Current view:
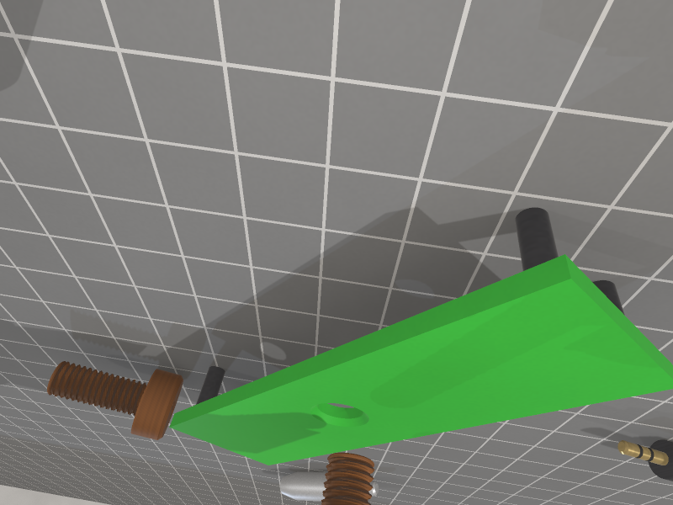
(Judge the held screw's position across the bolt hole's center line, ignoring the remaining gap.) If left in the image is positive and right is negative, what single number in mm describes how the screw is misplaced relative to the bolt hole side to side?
-3.7 mm
